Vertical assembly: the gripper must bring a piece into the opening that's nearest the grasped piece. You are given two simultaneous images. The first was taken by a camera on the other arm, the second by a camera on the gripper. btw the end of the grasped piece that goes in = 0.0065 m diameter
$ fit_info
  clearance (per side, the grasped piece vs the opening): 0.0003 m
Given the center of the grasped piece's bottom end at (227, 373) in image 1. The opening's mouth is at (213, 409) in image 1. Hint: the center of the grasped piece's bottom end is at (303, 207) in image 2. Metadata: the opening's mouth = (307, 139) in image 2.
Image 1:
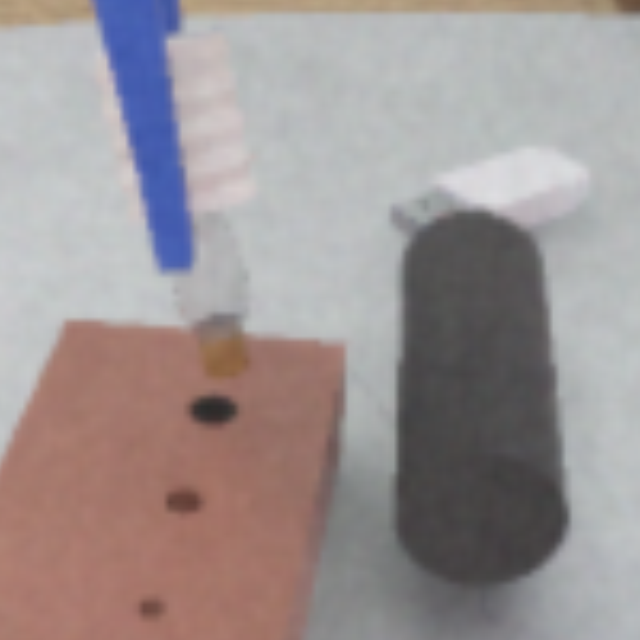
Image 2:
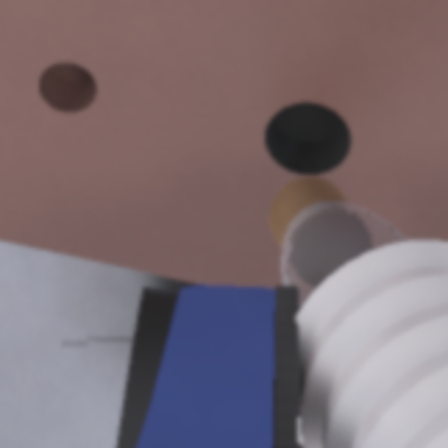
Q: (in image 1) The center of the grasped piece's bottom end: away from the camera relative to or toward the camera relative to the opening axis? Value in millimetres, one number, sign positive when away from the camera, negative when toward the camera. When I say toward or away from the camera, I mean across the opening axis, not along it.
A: -0.1
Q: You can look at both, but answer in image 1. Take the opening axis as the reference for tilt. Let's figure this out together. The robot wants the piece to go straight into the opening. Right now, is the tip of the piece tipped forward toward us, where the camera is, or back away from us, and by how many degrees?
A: Forward toward us, 19 degrees.
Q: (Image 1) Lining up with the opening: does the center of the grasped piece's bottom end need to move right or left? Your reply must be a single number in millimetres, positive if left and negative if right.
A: 2.2
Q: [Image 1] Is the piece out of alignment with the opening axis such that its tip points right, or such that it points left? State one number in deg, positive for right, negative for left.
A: 10
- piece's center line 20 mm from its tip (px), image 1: (199, 237)
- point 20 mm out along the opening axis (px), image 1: (209, 293)
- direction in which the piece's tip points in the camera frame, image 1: [0.21, 0.87, 0.45]
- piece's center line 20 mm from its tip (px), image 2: (383, 327)
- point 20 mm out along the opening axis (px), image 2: (297, 290)
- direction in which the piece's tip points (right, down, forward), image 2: [-0.22, -0.24, 0.95]
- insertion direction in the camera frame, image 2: [0.11, -0.41, 0.90]
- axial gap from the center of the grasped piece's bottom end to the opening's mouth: 6.5 mm
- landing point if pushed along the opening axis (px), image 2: (306, 160)
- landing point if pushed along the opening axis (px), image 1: (228, 409)
